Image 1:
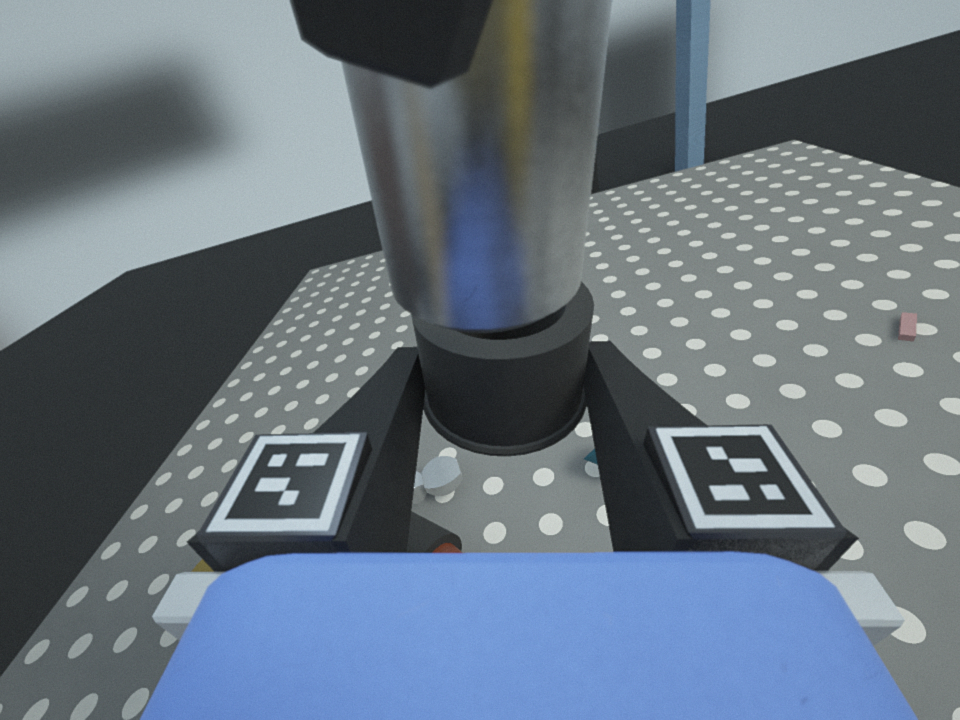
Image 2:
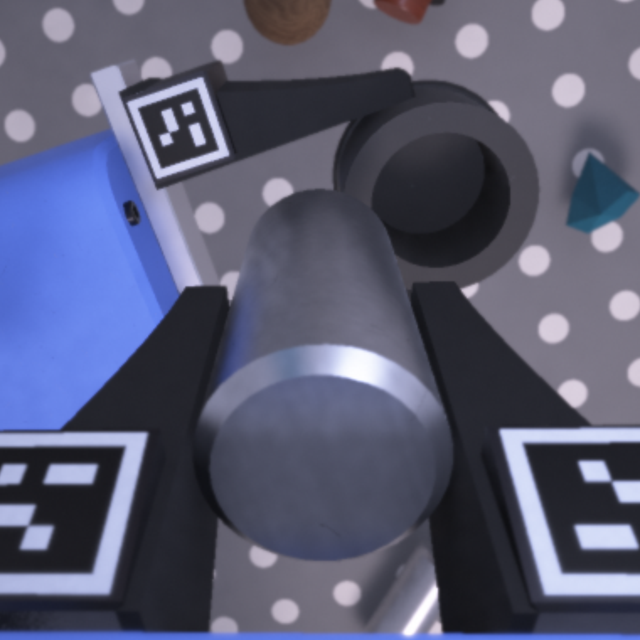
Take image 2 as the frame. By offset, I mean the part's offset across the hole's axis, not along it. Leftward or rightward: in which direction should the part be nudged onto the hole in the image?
Rightward
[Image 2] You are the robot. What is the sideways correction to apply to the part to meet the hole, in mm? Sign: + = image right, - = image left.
+24.4 mm
